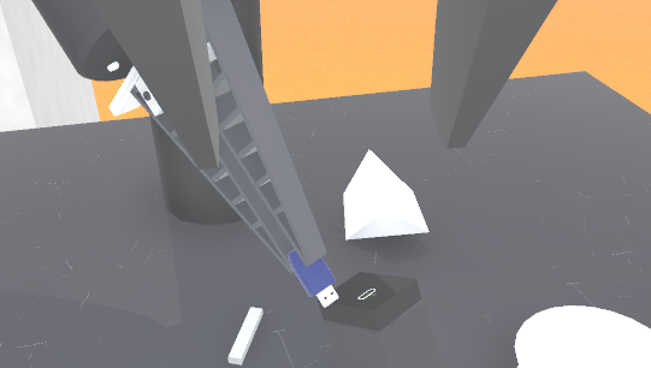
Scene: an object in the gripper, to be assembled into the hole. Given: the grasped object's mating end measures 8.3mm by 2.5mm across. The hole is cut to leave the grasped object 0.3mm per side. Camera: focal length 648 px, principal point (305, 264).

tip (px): (331, 302)
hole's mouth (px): (366, 294)
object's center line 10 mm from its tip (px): (319, 282)
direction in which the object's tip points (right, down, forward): [0.53, 0.85, 0.07]
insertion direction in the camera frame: [0.29, 0.89, 0.34]
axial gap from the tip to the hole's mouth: 3.7 mm
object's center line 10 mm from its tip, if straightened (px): (325, 281)
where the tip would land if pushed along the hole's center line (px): (334, 310)
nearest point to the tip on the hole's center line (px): (364, 286)

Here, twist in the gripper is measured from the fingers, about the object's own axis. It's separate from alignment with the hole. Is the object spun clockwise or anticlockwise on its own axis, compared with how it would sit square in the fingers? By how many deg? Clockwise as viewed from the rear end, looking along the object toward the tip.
Hard to tell from this view: somewhere between 29° clockwise and 0°. I'd look again from closer, or from another side.

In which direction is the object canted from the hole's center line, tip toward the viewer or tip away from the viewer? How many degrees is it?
15° toward

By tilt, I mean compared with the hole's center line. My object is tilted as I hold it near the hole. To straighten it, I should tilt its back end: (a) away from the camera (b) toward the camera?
b

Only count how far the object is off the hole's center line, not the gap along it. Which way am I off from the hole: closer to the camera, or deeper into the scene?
Closer to the camera.

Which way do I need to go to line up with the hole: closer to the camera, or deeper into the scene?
Deeper into the scene.

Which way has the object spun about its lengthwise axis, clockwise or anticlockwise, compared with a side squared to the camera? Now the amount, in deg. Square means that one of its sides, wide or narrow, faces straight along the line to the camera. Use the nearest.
Hard to tell from this view: somewhere between 7° anticlockwise and 36° anticlockwise. I'd look again from closer, or from another side.

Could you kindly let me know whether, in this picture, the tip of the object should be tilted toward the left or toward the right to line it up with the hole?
The tip should be tilted toward the left.

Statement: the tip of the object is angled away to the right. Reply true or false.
true

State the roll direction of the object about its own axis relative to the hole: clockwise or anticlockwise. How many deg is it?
Unclear from this view: somewhere between 34° clockwise and 4° clockwise. A closer look or another angle would help.
